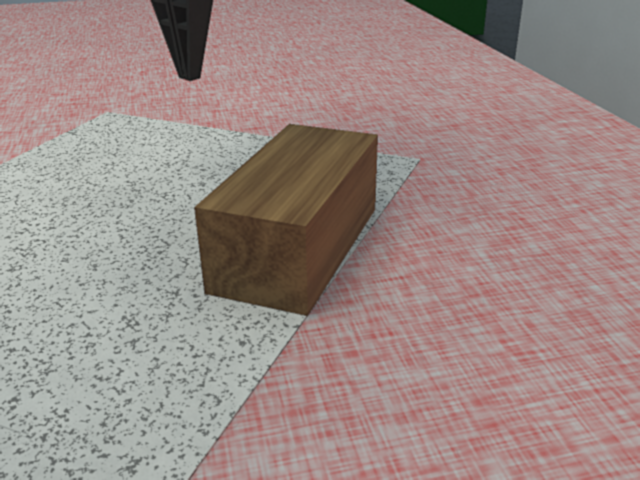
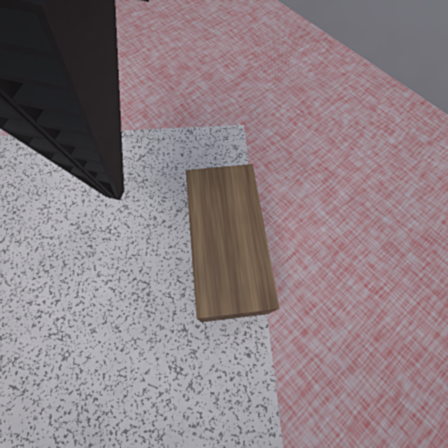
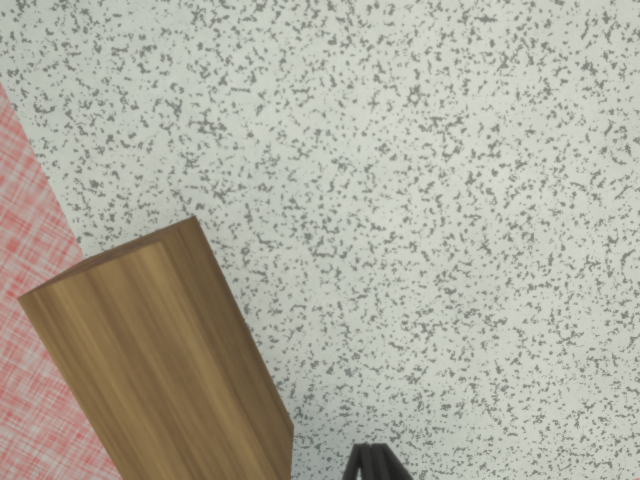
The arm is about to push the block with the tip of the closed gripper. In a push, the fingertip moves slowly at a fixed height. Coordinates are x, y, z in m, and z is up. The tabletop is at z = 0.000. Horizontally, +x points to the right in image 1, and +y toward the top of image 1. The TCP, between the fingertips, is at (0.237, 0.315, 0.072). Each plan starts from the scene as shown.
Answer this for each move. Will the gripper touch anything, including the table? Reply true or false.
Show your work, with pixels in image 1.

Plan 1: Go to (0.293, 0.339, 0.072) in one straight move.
Path of the gripper's tip: (189, 78) to (307, 63)
Height above the table: 0.072 m to 0.072 m
Nothing is in the way.
Answer: false

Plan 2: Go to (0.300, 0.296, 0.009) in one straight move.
Path of the gripper's tip: (189, 78) to (321, 210)
Height above the table: 0.072 m to 0.009 m
After 0.045 m, a finger hits the block at (267, 142).
Answer: true

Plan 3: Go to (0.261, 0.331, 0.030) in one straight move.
Path of the gripper's tip: (189, 78) to (249, 147)
Height above the table: 0.072 m to 0.030 m
Nothing is in the way.
Answer: false
